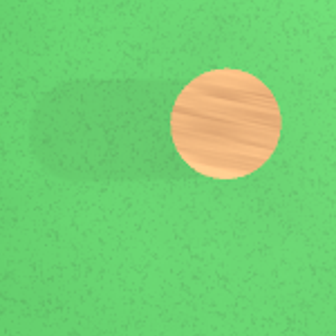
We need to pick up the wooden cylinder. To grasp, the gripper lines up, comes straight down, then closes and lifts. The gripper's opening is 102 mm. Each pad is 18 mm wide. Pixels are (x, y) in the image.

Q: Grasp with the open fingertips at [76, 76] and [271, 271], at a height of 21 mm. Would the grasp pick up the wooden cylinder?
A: No.
